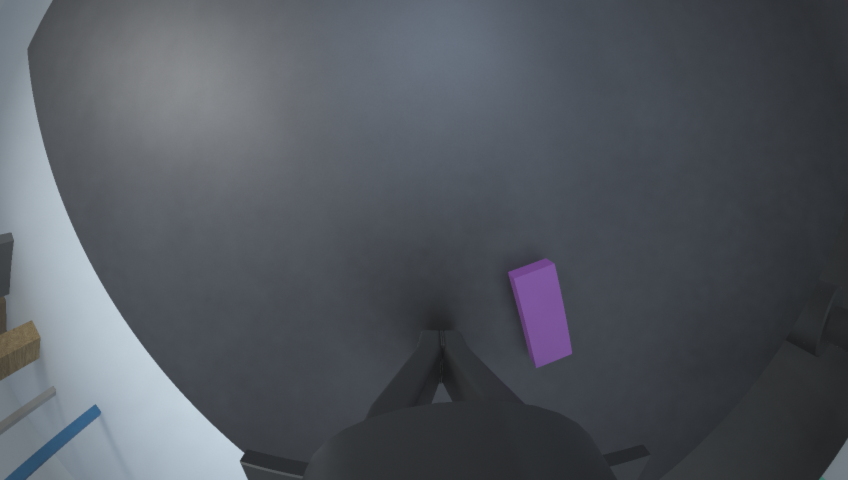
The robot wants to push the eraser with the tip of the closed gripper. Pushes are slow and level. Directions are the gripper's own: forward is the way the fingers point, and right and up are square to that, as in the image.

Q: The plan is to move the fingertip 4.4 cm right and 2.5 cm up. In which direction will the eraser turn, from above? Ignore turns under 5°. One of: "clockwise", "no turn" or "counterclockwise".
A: clockwise

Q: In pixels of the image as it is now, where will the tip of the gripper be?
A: [534, 301]

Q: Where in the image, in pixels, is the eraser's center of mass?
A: [542, 314]
